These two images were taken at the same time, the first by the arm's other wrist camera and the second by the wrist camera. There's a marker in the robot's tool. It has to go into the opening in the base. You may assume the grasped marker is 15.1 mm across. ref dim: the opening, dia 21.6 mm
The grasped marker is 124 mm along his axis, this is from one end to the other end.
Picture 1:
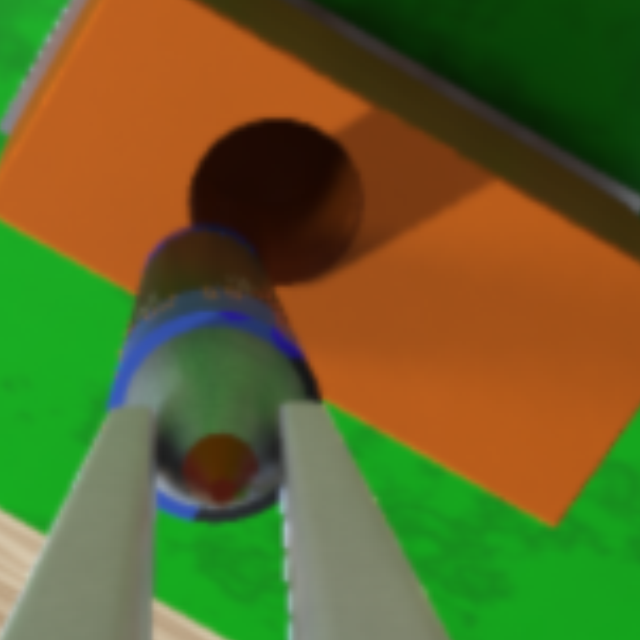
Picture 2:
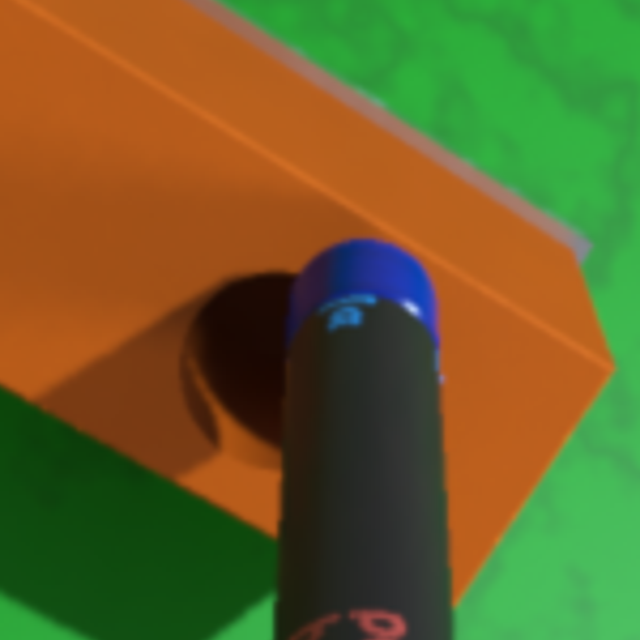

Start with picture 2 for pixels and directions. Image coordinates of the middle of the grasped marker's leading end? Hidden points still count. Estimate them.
[363, 304]
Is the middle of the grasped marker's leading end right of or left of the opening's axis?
right
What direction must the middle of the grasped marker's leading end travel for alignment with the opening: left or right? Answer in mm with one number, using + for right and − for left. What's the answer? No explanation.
-8.4
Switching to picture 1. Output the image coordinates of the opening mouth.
[275, 203]
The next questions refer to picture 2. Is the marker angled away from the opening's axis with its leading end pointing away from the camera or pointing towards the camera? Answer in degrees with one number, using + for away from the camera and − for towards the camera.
-12
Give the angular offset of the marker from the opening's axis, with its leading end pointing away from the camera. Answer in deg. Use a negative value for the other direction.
-12
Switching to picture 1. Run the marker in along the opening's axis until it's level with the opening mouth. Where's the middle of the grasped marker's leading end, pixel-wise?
[203, 272]
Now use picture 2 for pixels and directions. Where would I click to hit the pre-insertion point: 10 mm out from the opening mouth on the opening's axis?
[277, 404]
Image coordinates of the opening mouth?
[280, 374]
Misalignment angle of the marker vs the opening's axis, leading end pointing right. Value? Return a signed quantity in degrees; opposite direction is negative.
0
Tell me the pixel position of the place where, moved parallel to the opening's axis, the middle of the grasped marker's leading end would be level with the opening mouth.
[362, 290]
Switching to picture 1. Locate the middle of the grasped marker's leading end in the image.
[203, 285]
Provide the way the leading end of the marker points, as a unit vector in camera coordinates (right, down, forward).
[-0.02, -0.08, 1.00]
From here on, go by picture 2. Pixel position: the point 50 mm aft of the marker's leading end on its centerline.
[363, 591]
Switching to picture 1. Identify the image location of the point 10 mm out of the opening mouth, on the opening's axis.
[279, 225]
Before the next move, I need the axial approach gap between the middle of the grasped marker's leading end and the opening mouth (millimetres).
5.3 mm
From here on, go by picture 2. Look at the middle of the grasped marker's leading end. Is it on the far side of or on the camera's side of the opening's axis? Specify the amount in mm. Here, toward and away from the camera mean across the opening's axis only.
camera's side, 9.3 mm
